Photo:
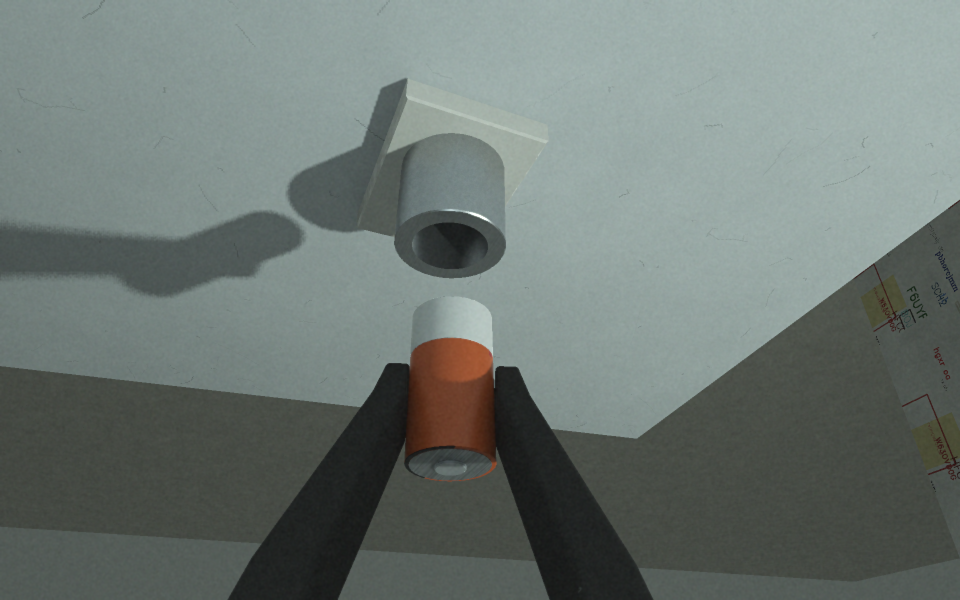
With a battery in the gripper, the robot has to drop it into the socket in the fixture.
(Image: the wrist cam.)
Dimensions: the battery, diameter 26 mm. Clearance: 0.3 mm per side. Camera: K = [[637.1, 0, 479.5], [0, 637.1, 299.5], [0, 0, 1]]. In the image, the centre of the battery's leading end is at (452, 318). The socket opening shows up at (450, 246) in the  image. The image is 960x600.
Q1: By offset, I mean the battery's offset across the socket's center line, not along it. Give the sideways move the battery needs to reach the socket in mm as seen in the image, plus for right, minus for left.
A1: -1.6 mm
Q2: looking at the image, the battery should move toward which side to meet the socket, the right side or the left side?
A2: the left side
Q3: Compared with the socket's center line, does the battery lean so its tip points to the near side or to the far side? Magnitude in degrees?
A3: 3° to the far side
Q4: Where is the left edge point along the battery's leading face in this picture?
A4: (412, 318)
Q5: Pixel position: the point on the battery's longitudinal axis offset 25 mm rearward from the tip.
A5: (451, 386)
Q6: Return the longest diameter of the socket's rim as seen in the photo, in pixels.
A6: 76
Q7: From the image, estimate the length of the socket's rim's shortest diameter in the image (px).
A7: 46
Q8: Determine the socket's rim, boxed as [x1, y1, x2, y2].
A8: [412, 222, 488, 269]
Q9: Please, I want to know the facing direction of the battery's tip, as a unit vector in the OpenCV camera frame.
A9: [-0.02, -0.81, 0.59]
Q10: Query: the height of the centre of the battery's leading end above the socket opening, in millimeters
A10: 28.6
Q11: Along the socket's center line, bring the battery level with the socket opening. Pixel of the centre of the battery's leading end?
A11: (454, 249)
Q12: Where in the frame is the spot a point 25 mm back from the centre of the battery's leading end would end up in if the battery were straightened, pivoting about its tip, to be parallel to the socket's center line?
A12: (449, 388)
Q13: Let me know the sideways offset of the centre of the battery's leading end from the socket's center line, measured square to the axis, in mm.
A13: 2.1
